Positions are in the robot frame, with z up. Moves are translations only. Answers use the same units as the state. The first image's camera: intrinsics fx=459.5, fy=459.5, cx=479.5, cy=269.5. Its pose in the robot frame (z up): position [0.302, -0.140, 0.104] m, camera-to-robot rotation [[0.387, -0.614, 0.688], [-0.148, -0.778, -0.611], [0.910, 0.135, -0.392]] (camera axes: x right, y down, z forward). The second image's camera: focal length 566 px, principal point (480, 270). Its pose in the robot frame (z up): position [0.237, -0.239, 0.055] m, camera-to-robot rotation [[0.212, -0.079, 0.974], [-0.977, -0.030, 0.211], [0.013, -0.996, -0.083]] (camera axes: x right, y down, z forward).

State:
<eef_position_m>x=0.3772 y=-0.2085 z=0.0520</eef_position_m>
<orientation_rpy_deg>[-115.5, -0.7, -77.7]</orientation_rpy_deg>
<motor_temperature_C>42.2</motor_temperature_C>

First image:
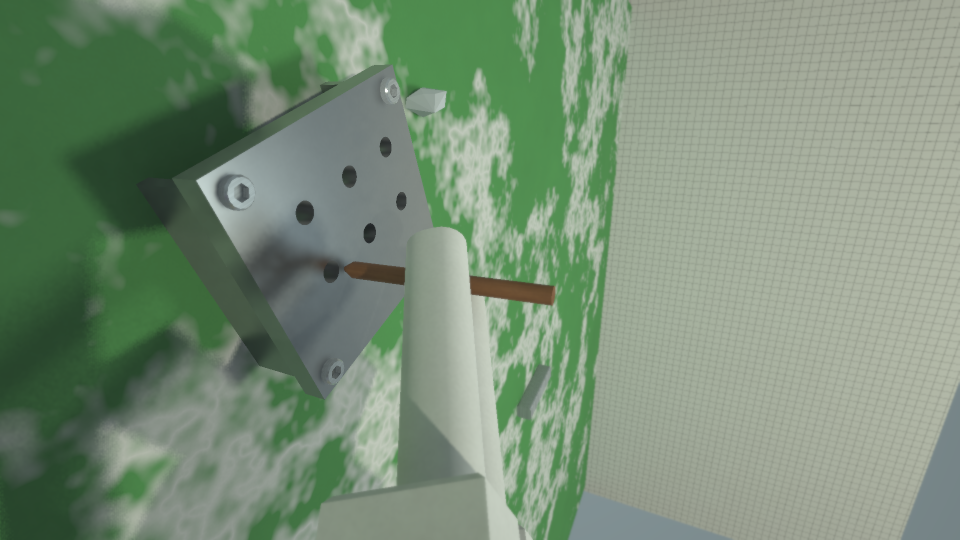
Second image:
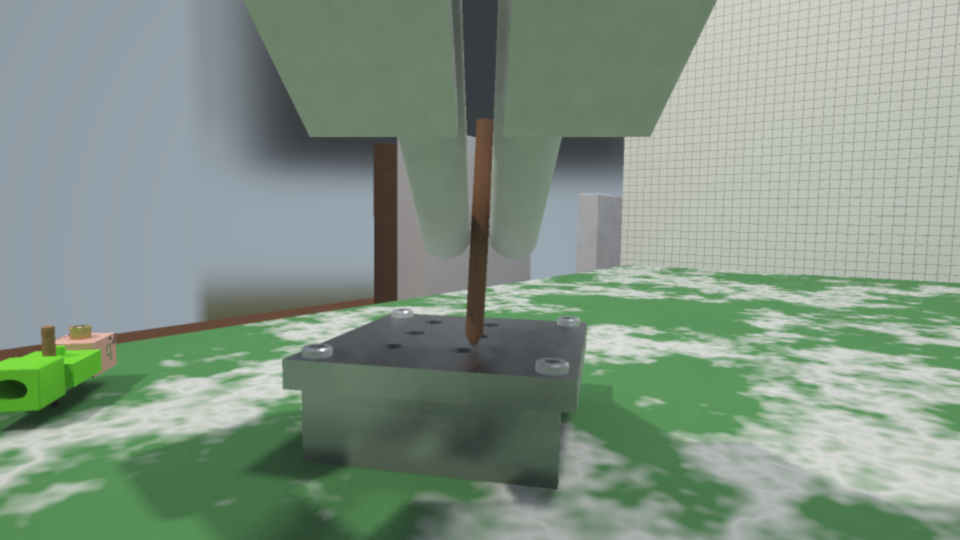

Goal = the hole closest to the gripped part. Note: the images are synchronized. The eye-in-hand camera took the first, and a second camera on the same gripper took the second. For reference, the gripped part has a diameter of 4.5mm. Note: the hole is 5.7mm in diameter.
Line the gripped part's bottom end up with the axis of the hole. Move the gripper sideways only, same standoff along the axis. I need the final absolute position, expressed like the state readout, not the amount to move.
x=0.3731 y=-0.2065 z=0.0520
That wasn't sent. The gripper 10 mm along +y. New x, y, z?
x=0.3772 y=-0.1985 z=0.0520
